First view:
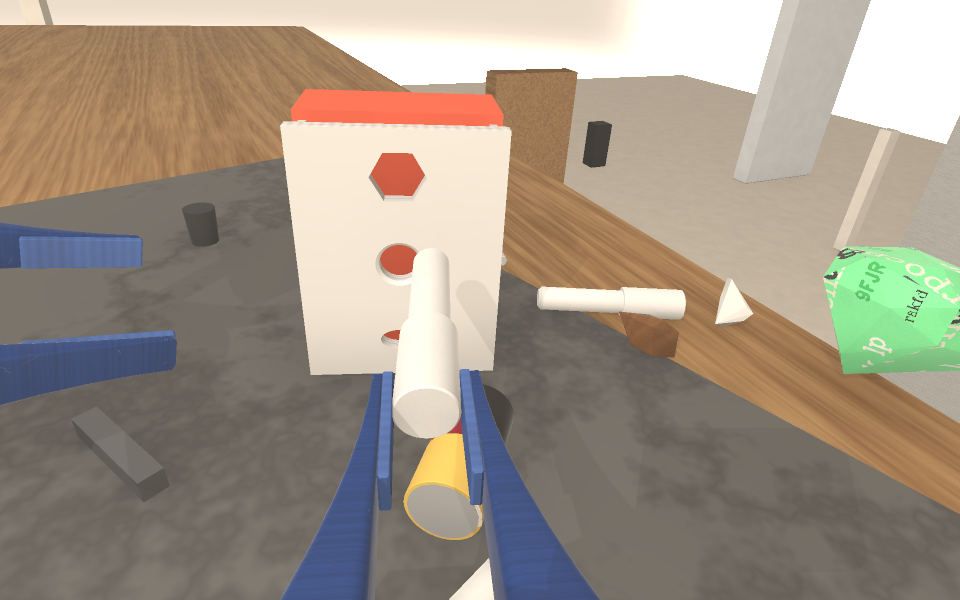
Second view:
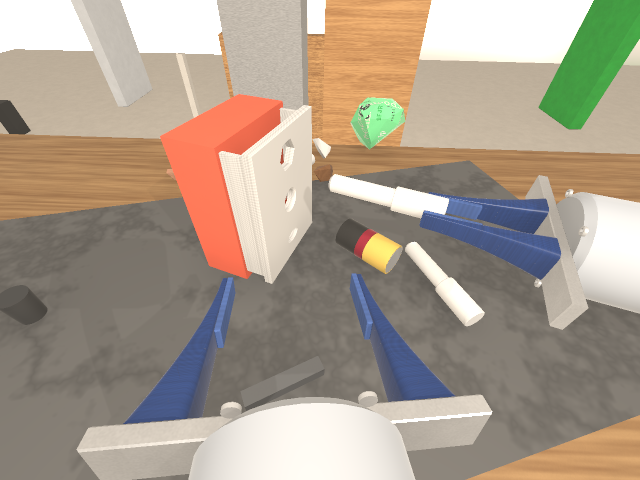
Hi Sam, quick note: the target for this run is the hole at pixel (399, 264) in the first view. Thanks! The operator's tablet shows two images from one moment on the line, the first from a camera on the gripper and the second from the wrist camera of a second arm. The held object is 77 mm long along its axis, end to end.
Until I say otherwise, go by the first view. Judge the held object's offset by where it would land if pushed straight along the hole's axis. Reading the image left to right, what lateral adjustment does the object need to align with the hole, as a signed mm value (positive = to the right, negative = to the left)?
-11 mm

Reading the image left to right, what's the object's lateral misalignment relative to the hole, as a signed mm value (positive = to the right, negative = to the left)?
+11 mm

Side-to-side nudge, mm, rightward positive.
-11 mm

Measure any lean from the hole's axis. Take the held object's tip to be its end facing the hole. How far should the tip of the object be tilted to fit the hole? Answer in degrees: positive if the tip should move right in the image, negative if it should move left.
-3°

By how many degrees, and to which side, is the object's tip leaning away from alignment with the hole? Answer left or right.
3 degrees, right

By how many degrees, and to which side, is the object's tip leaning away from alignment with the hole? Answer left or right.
3 degrees, right

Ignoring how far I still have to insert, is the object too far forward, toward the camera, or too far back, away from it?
It's too far forward.

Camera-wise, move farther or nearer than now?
Farther

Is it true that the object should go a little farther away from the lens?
Yes
